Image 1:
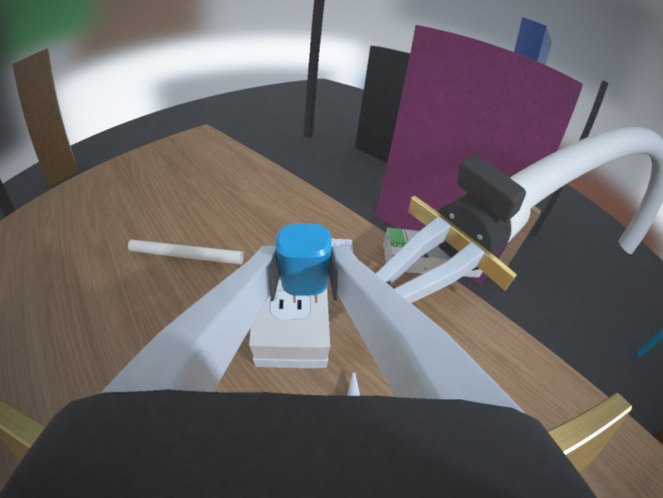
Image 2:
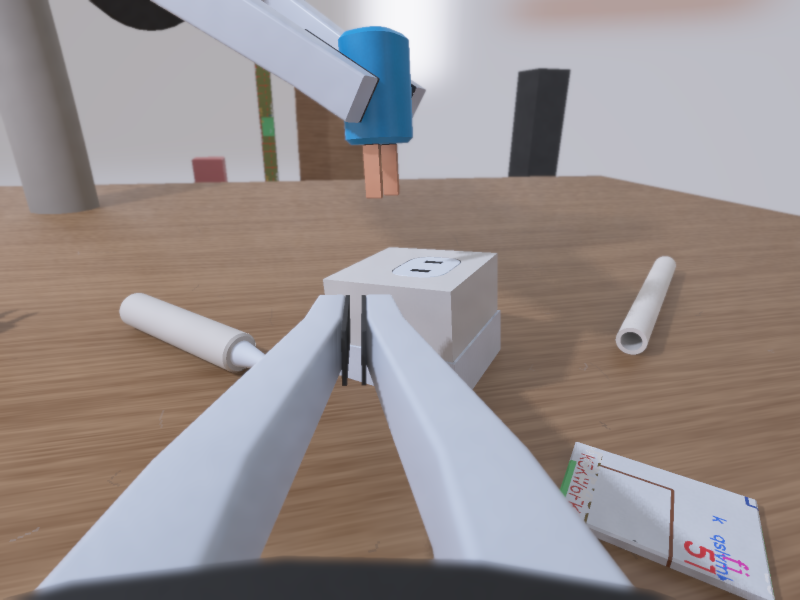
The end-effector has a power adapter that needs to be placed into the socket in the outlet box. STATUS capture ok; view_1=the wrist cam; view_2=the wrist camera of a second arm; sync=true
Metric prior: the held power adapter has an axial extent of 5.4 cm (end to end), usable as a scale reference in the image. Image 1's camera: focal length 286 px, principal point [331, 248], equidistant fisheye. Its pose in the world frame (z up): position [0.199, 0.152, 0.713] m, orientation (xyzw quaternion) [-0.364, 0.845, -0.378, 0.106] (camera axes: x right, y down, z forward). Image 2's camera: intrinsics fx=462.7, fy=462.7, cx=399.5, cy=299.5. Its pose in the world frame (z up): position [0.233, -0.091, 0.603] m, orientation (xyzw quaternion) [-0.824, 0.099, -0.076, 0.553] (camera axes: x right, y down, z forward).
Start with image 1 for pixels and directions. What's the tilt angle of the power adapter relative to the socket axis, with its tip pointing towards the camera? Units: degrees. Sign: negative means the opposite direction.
0
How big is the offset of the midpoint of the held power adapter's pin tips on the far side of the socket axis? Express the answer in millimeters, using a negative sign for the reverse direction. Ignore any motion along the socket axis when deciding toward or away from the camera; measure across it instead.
-12
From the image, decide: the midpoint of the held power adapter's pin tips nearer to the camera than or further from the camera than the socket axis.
nearer
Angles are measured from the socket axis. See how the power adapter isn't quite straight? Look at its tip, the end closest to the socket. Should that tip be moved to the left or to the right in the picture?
Left
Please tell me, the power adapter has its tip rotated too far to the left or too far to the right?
Too far to the right.
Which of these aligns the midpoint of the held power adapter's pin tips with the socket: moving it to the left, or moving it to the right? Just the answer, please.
left
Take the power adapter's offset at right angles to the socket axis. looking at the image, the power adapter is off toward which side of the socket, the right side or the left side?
the right side
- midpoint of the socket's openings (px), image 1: [290, 304]
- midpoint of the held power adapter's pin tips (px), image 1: [305, 298]
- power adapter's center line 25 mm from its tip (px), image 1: [304, 274]
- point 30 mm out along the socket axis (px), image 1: [289, 280]
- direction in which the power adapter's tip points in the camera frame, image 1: [-0.06, 0.65, 0.76]
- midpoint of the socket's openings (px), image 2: [427, 266]
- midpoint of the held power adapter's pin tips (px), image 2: [383, 196]
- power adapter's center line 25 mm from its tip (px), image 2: [379, 125]
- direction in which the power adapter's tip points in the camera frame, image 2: [0.05, 0.95, 0.30]
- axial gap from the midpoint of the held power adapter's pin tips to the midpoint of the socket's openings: 29 mm
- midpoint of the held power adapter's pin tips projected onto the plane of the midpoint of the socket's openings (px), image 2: [389, 270]
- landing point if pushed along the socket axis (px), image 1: [304, 319]
